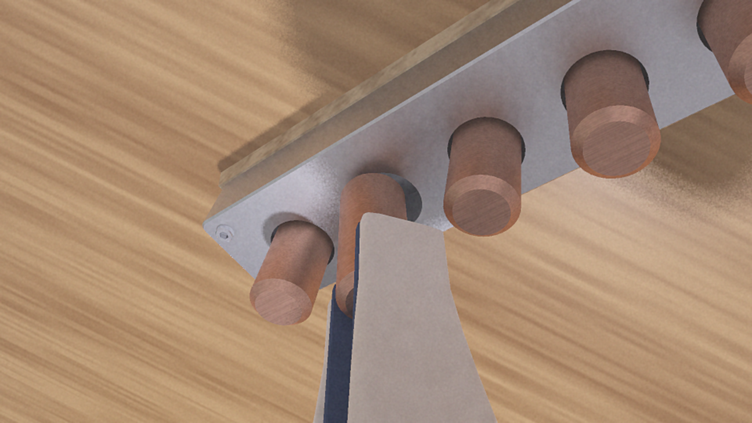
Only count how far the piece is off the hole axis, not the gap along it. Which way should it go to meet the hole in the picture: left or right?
Right
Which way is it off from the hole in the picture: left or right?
Left
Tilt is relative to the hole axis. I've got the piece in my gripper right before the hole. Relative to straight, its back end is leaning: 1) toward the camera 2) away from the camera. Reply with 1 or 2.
1
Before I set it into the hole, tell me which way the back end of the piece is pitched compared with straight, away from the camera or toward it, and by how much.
Toward the camera by 4°
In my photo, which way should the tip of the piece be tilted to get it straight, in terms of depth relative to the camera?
Toward the camera
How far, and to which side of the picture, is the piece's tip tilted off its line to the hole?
10° to the left
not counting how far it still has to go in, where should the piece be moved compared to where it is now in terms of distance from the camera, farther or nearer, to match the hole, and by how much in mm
farther, 1.7 mm
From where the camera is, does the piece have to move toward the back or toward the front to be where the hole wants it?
back
